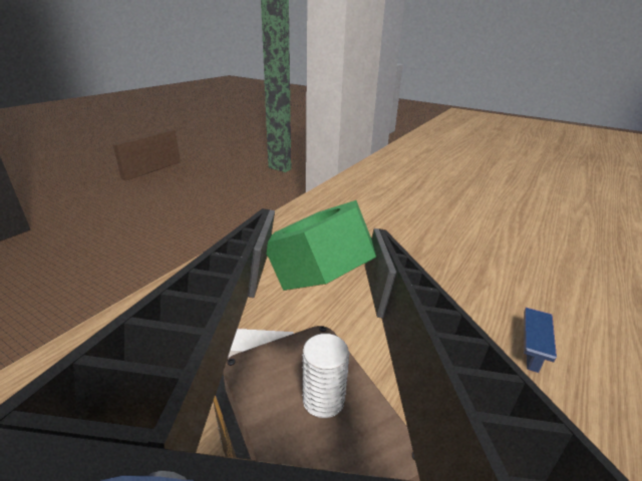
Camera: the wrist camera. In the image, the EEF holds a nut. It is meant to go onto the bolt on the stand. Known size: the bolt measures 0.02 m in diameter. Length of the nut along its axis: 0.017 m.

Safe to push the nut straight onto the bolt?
No. Swing the nut's upper end 25° right and 19° to the near side, pivoting on its bottom. Shift the nut 7 mm to the far side. Then slide it straight on.
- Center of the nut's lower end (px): (330, 266)
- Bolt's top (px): (326, 349)
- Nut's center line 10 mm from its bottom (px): (319, 239)
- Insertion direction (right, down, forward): [-0.03, 0.86, 0.51]
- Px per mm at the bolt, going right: 2.4
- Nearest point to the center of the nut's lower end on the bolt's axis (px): (330, 254)
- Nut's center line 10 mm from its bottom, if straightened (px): (331, 241)
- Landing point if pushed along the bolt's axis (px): (326, 362)
